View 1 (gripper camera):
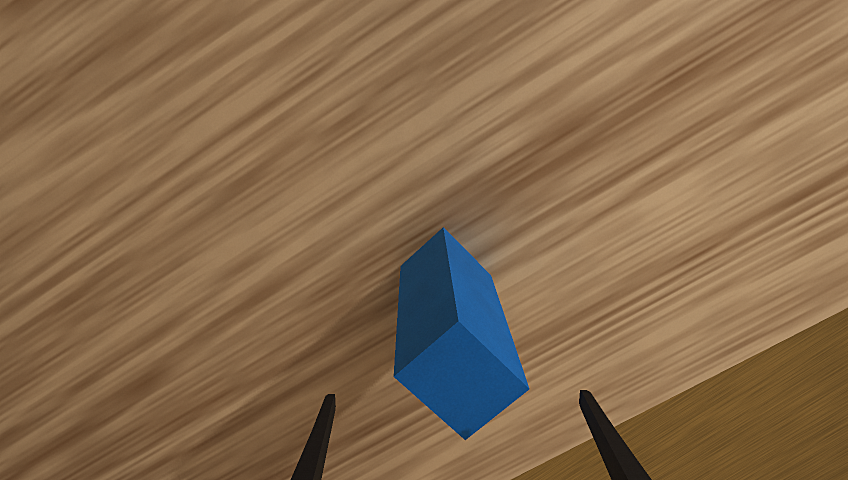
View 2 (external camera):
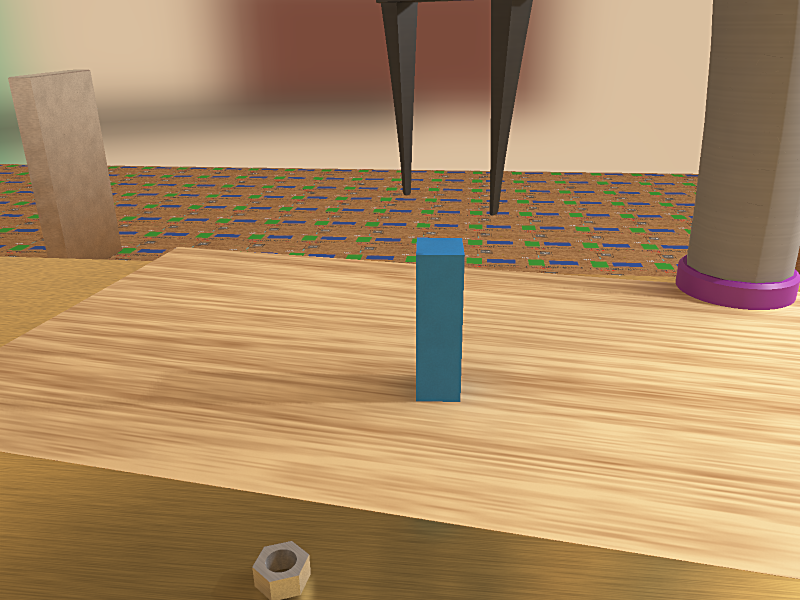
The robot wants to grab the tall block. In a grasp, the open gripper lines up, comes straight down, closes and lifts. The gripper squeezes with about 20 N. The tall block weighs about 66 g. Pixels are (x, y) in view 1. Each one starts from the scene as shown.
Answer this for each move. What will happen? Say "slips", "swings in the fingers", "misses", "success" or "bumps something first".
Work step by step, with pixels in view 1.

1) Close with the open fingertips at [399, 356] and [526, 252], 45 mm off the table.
Way in: clear.
The fingers overlap it by 46 mm from their tips.
Width at the pads: 25 mm
Once gripped, the pads press on it head-on.
Weight: about 66 g
Center of mass: [452, 315], 1 mm horizontally from the middle of where it's gripped
The pads can hold that.
Answer: success

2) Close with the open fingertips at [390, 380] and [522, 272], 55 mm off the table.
Way in: clear.
The fingers overlap it by 35 mm from their tips.
Width at the pads: 25 mm
Once gripped, the pads press on it head-on.
Weight: about 66 g
Center of mass: [452, 315], 0 mm horizontally from the middle of where it's gripped
The pads can hold that.
Answer: success

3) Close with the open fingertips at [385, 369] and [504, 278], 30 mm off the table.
Way in: clear.
The fingers overlap it by 60 mm from their tips.
Width at the pads: 26 mm
Once gripped, the pads press on it about 5° from head-on.
Weight: about 66 g
Center of mass: [452, 315], 8 mm horizontally from the middle of where it's gripped
The pads can hold that.
Answer: success

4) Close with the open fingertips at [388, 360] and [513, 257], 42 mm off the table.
Way in: clear.
The fingers overlap it by 48 mm from their tips.
Width at the pads: 25 mm
Once gripped, the pads press on it head-on.
Weight: about 66 g
Center of mass: [452, 315], 1 mm horizontally from the middle of where it's gripped
The pads can hold that.
Answer: success

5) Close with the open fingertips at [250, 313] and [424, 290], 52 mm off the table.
Way in: a finger hits the tall block at [427, 347].
Answer: bumps something first

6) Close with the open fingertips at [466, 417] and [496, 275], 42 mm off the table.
Way in: clear.
The fingers overlap it by 48 mm from their tips.
They meet a corner or a slope.
That's too steep for friction to hold.
Answer: slips

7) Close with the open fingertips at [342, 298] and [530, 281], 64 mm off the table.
Way in: clear.
The fingers overlap it by 26 mm from their tips.
They meet a corner or a slope.
That's too steep for friction to hold.
Answer: slips

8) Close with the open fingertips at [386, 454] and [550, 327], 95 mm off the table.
Way in: clear.
Between the pads: nothing. They close 5 mm short of it.
Answer: misses
